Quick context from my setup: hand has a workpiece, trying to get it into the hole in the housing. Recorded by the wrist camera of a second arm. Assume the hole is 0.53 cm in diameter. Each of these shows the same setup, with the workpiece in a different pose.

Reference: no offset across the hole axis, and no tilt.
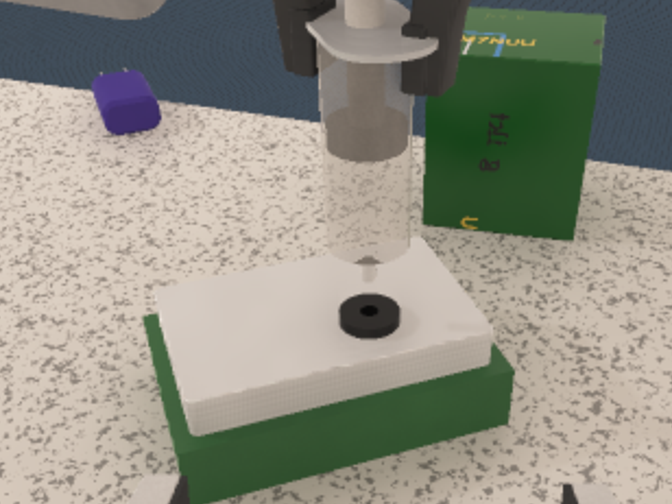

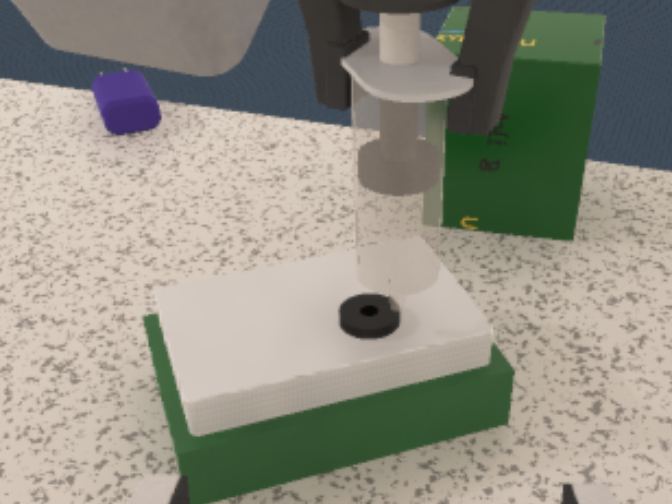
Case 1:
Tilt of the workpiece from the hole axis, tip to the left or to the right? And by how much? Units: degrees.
0 deg
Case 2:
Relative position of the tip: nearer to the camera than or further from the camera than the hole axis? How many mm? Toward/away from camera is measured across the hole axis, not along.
Nearer, 4 mm
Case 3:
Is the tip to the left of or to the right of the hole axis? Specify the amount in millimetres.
Right, 8 mm
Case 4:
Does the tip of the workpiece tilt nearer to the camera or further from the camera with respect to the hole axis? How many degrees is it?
0 deg
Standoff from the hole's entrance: 4 mm

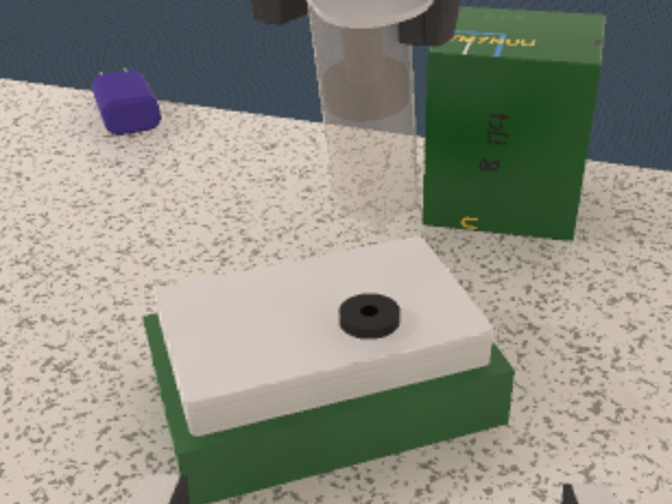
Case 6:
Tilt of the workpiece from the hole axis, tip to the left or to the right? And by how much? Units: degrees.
Right, 4 deg
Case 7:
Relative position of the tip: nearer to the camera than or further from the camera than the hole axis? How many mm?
Further, 6 mm
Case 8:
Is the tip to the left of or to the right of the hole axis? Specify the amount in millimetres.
Right, 3 mm
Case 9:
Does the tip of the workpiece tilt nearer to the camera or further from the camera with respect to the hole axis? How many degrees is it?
Further, 8 deg
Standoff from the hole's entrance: 22 mm

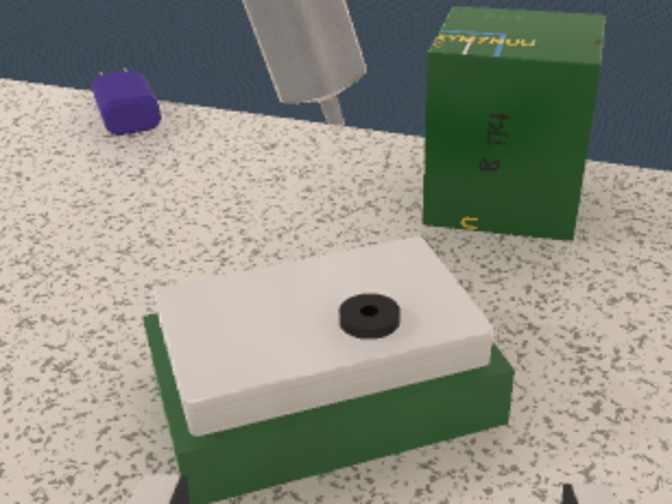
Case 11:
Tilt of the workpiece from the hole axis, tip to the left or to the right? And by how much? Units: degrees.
Right, 17 deg
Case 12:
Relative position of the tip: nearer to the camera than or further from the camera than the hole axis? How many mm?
Further, 3 mm
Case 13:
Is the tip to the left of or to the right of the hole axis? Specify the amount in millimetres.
Left, 7 mm
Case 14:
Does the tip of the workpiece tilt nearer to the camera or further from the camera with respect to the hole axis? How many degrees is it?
Nearer, 8 deg
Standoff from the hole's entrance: 52 mm

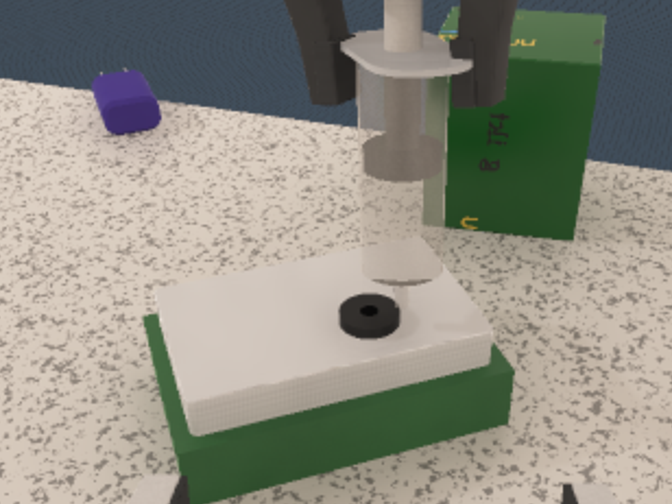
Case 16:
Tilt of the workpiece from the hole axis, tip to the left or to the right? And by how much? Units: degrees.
0 deg
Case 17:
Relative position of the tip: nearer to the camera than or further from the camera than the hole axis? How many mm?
Nearer, 2 mm
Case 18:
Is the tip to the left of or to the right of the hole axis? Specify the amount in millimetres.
Right, 9 mm
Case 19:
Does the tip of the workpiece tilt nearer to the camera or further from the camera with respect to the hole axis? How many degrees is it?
Nearer, 7 deg
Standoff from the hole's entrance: 3 mm

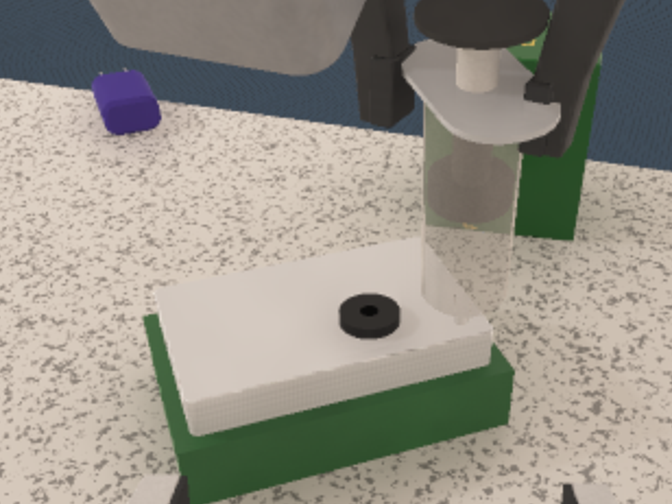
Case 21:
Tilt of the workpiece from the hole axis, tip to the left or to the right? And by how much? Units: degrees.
Right, 1 deg
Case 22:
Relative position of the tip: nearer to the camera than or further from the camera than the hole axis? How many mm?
Nearer, 10 mm
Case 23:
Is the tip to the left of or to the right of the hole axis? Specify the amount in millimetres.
Right, 25 mm
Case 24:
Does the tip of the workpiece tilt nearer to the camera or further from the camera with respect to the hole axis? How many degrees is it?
Further, 7 deg
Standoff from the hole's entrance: 5 mm
